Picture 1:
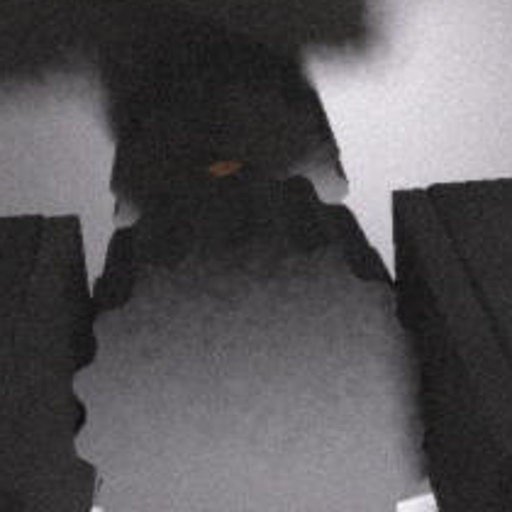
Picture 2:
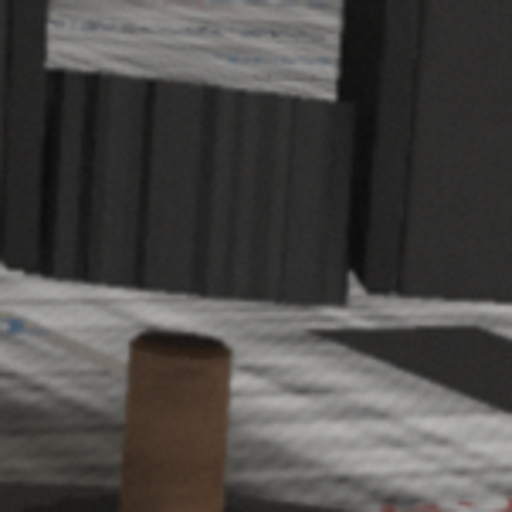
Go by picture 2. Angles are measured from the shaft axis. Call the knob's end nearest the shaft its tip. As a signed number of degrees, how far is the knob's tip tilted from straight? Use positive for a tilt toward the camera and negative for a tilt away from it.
+9°
